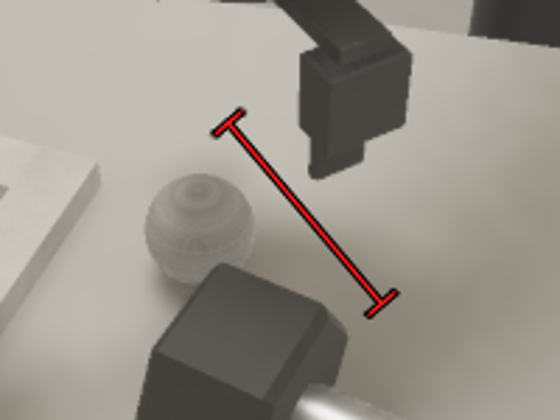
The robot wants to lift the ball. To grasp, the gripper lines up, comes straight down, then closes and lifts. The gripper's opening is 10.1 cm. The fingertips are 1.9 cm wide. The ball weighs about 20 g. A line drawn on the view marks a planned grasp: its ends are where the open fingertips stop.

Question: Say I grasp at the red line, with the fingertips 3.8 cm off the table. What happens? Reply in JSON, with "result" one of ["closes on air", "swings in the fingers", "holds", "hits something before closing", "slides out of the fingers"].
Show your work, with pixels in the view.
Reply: Open fingertips: [228, 122] and [381, 303]
Way in: clear.
Between the pads: nothing. They close 0.9 cm to the side of it.
Answer: {"result": "closes on air"}
